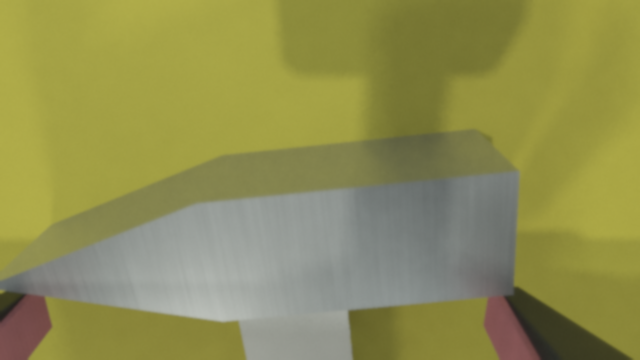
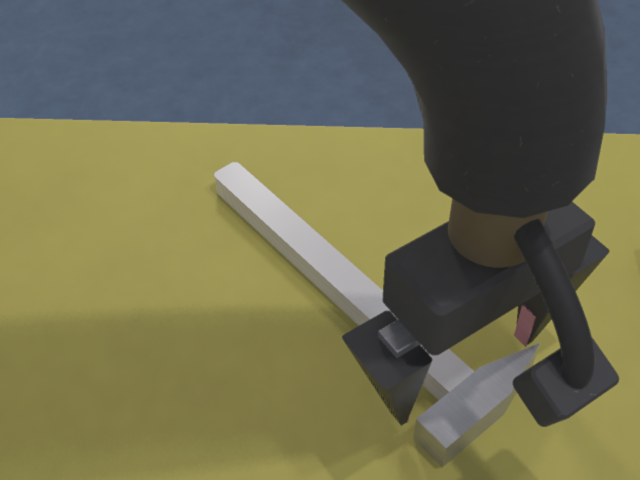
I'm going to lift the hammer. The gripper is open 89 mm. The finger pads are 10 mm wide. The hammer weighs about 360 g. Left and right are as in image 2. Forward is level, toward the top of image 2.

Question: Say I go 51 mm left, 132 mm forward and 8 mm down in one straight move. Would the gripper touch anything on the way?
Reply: Yes
